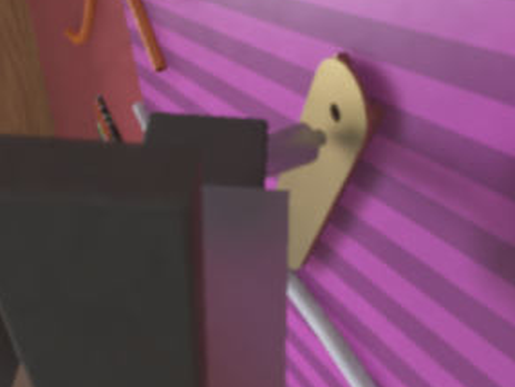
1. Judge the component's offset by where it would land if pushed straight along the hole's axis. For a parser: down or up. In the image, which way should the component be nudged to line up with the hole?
up
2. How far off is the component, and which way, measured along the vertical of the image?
4.5 mm toward the bottom
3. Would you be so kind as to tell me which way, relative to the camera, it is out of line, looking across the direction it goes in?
Away from the camera
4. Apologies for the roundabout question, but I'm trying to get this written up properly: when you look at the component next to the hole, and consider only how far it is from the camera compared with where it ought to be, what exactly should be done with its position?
Move it closer to the camera
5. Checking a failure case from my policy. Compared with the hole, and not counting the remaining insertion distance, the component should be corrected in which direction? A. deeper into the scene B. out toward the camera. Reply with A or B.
B
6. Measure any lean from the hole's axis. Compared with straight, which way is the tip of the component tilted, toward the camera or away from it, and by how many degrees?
Away from the camera, 11°
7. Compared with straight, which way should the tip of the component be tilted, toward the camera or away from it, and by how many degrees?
Toward the camera, 11°
